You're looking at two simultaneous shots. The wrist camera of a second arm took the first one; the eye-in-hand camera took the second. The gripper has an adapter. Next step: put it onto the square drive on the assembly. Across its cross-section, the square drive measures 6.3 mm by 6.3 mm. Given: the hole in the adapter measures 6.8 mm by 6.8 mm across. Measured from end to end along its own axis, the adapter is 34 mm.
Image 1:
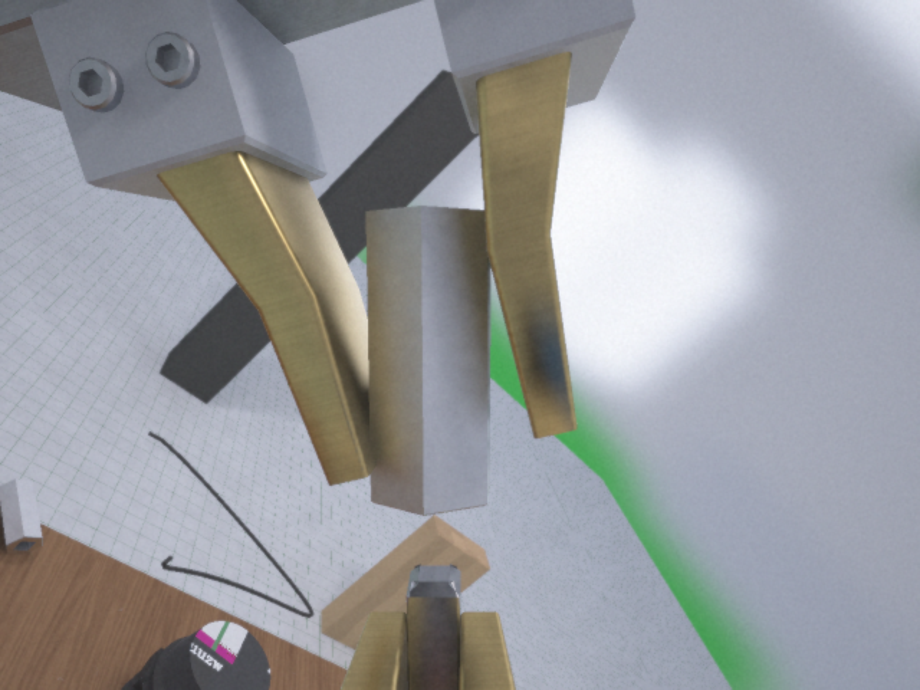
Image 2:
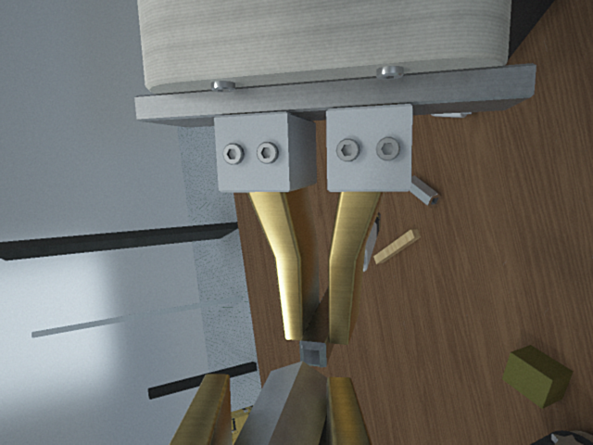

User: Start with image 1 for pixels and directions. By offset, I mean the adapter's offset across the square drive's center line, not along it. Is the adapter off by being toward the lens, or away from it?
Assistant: Away from the lens, 2.4 mm.
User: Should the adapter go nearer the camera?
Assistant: Yes
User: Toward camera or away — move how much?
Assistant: 2.4 mm toward the camera.
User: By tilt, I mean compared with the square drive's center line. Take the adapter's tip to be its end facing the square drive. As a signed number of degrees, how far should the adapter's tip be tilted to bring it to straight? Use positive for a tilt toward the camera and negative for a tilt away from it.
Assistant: -4°
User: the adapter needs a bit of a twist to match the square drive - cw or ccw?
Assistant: ccw
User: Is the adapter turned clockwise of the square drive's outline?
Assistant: Yes.
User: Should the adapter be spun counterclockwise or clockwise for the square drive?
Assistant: Counterclockwise
